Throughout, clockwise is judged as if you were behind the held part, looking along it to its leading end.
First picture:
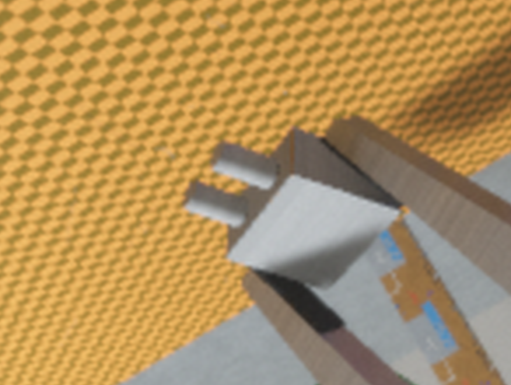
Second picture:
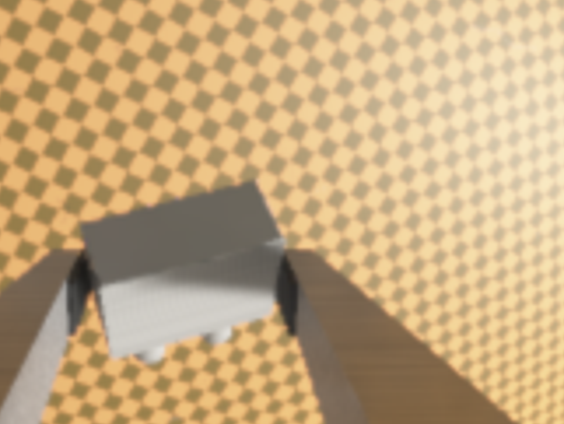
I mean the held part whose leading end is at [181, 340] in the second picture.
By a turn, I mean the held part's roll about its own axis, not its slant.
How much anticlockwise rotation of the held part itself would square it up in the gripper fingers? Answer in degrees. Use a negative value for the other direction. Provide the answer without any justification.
-18
